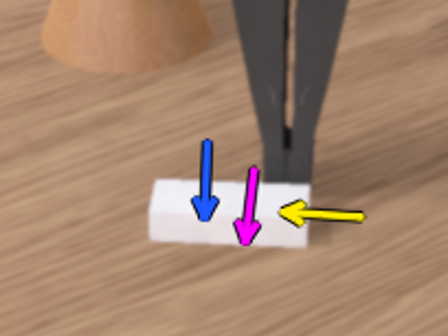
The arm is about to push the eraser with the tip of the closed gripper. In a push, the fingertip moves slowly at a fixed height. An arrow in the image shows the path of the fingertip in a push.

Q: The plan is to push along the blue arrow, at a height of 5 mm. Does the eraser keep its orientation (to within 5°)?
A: No
